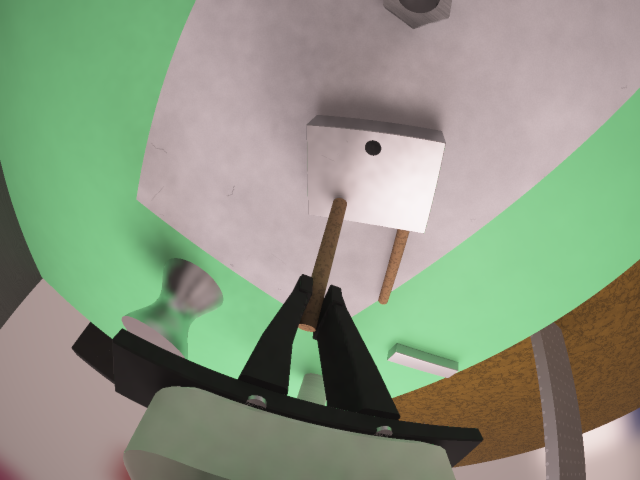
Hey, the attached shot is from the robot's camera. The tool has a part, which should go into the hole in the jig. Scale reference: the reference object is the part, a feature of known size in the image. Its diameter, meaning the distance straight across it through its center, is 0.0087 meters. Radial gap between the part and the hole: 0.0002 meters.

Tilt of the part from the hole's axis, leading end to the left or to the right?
Left

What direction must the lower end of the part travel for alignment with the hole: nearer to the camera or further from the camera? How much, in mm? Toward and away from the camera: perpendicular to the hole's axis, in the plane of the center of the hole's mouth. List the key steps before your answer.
Leading end at [340, 203], hole at [373, 148]
Gap along the axis ≈ 1.1 mm
Pushed straight in, it lands at [340, 202]
Its miss has a component of 62.1 px further from the camera
Scale that way ≈ 1.54 px/mm
Offset = 62.1 / 1.54 = 40.3 mm
So: Nearer, 40.3 mm

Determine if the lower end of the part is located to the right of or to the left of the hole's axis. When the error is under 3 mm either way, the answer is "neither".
Left

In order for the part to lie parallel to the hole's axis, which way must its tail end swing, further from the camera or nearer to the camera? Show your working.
Leading end at [340, 203]
50 mm back along its center line: [321, 272]
If it were straight, that would be at [318, 257]
The difference has a component of 15.1 px further from the camera
At about 1.42 px/mm, that's 15.1 / 1.42 = 10.6 mm
Its tail end leans asin(10.6 / 50) = 12° that way, so its leading end points nearer to the camera
So: Nearer
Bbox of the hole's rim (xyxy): [364, 140, 381, 155]
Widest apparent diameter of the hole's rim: 17 px
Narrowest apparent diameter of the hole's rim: 15 px
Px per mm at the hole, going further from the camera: 1.7
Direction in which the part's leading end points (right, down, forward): [0.22, -0.77, 0.60]
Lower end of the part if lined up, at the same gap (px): [372, 148]
